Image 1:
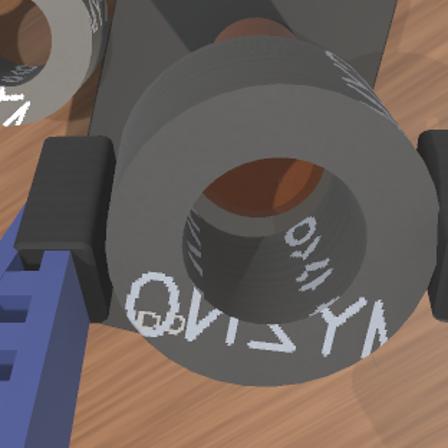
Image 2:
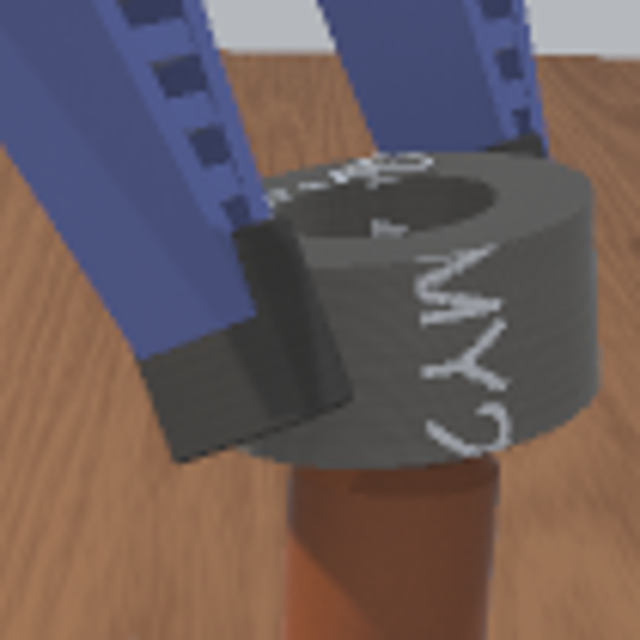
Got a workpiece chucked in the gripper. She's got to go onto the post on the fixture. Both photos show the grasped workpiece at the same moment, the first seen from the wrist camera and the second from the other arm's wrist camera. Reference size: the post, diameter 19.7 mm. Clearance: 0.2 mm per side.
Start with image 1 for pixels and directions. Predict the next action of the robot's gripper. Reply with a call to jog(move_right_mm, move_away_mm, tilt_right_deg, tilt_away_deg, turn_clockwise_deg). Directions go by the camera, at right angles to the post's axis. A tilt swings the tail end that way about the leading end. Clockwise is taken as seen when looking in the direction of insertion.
jog(-0.1, 0.0, -6, -5, 0)
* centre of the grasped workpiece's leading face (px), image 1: [256, 168]
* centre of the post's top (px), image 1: [256, 156]
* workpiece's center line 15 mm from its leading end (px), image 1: [271, 229]
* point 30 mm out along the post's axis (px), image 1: [255, 266]
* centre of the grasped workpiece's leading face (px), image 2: [398, 396]
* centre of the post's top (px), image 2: [395, 442]
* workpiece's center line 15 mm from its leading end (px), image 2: [386, 237]
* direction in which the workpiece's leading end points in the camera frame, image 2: [0.13, 0.89, 0.44]
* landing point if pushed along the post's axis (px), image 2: [395, 442]
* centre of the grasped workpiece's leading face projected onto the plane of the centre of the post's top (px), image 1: [256, 156]
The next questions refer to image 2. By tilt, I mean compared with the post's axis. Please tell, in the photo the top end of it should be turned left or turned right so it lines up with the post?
right
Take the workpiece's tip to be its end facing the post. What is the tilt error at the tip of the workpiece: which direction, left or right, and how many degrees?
Right, 7°
